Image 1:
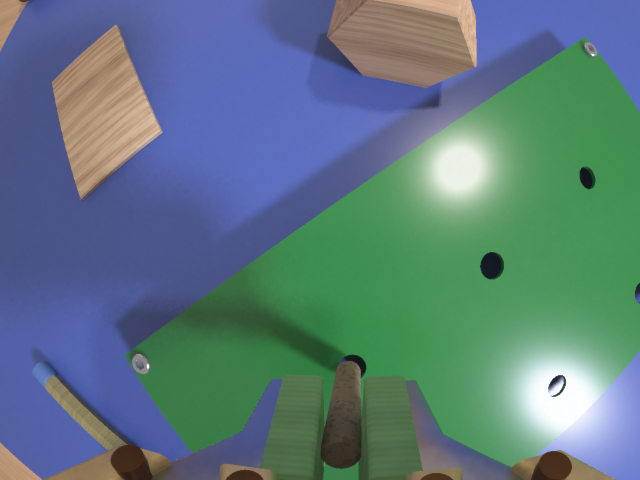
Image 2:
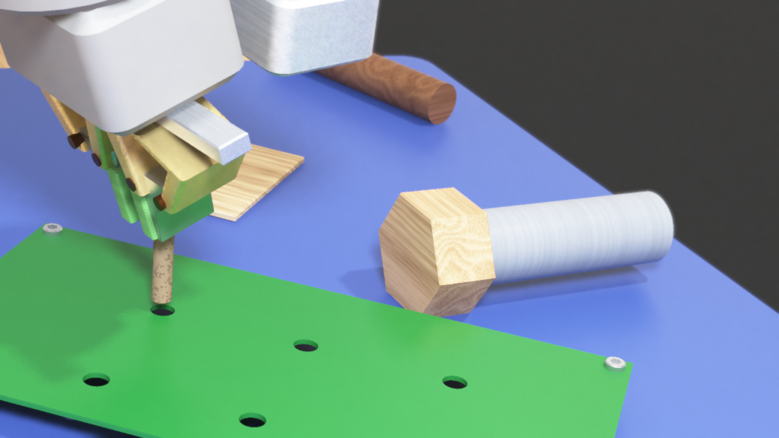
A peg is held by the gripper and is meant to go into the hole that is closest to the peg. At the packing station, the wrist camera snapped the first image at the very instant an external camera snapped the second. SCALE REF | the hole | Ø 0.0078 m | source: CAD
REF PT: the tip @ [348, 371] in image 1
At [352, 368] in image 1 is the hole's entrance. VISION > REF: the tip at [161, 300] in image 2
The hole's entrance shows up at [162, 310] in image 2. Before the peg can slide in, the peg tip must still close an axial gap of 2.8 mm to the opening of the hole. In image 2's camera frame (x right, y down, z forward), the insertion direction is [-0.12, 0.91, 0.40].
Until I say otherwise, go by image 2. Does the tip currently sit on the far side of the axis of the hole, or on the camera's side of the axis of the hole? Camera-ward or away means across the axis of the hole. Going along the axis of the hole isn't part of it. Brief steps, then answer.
Image 2: tip at [161, 300], hole at [162, 310]
Image 1: tip at [348, 371], hole at [352, 368]
Let g be the gap along the axis, d the offset away from image 2's camera, and s the offset to the right in image 2
s ≈ -0.6 mm
In image 2 it looks 2.9 mm out along the axis: 0.88 g + 0.47 d = 2.9
In image 1 it looks -1.1 mm across the axis (right is positive): -0.79 d + 0.62 s = -1.1
Solving: g = 2.8 mm, d = 0.9 mm
So: Far side
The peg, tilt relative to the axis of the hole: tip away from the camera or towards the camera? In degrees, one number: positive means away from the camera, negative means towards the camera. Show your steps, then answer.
Tip at [161, 300]
20 mm back along its center line: [163, 243]
If it were straight, that would be at [165, 244]
The difference has a component of 0.7 px away from the camera
At about 1.38 px/mm, that's 0.7 / 1.38 = 0.5 mm
Its back end leans asin(0.5 / 20) = 1° that way, so its tip points towards the camera
So: -1
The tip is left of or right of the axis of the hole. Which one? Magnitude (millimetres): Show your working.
Tip at [161, 300], hole at [162, 310]
Gap along the axis ≈ 2.8 mm
Pushed straight in, it lands at [160, 308]
Its miss has a component of 1.9 px left
Scale that way ≈ 3.18 px/mm
Offset = 1.9 / 3.18 = 0.6 mm
So: Left, 0.6 mm
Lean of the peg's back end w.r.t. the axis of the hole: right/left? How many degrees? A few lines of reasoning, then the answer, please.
Tip at [161, 300]
20 mm back along its center line: [163, 243]
If it were straight, that would be at [165, 244]
The difference has a component of 1.5 px left
At about 3.24 px/mm, that's 1.5 / 3.24 = 0.5 mm
Its back end leans asin(0.5 / 20) = 1° that way, so its tip points right
So: Left, 1°
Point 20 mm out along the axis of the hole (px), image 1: [353, 396]
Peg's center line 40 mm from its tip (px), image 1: [340, 454]
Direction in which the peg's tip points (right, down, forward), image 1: [0.11, 0.05, 0.99]
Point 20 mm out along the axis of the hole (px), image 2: [166, 253]
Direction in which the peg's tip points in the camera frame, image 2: [-0.10, 0.92, 0.38]
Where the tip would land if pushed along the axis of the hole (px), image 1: [348, 368]
